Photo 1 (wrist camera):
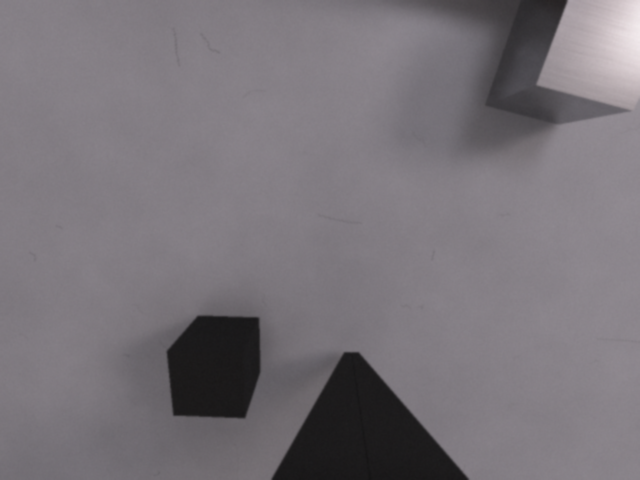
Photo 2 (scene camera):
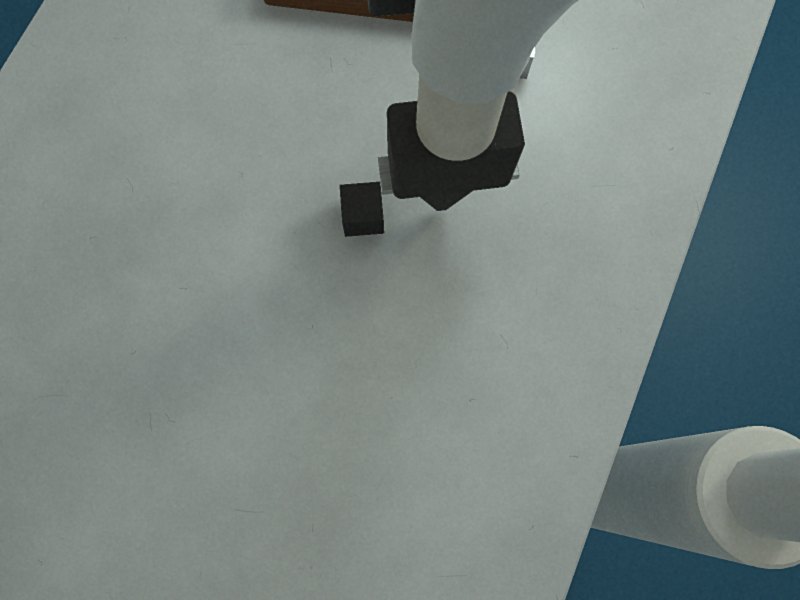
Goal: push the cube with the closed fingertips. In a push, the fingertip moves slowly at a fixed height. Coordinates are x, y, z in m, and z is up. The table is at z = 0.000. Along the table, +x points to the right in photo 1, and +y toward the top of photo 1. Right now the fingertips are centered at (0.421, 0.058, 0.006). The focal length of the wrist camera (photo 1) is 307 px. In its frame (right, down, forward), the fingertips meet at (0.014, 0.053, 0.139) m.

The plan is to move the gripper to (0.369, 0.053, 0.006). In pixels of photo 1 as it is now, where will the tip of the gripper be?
(238, 363)

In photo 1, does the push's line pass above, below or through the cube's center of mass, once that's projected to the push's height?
Below it

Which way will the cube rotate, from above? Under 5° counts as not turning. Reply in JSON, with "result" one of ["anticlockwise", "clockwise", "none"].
{"result": "clockwise"}
